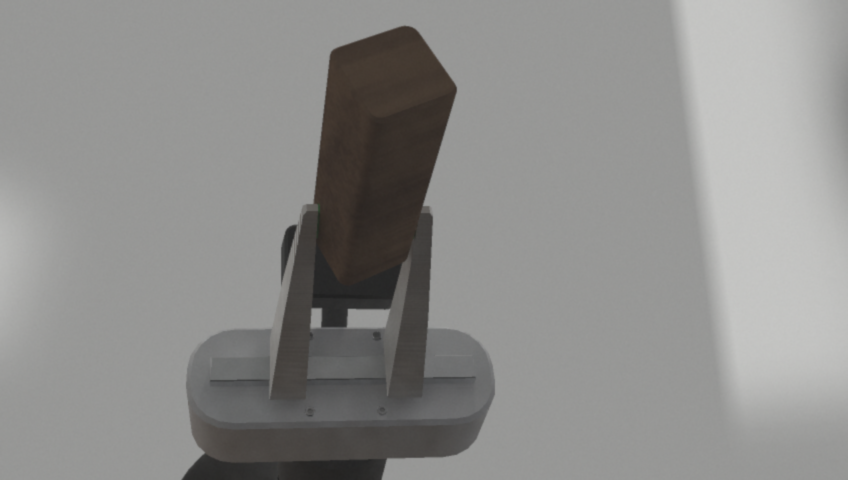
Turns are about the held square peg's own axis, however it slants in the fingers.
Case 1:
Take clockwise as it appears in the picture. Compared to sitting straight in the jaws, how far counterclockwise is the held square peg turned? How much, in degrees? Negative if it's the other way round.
26
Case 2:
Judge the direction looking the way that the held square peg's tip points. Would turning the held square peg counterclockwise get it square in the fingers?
yes
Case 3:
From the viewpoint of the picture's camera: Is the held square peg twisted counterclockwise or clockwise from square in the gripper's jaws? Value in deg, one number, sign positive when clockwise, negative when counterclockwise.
-26
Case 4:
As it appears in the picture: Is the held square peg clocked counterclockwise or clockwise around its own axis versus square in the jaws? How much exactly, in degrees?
26 degrees counterclockwise
